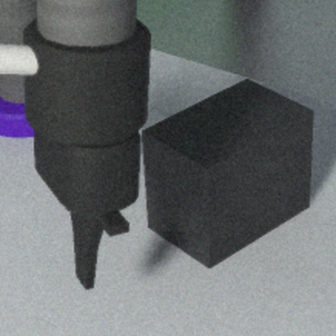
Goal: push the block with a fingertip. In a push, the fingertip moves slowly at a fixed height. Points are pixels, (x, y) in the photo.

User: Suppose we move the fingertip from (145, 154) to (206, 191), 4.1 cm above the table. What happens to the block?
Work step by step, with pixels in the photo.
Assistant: In the photo, it goes mostly right.
The center of mass is at (228, 170).
The push's line passes below the center of mass.
Pushing right, below the center of mass, turns it counterclockwise.
Answer: It slides, and turns counterclockwise by about 40° (seen from above).
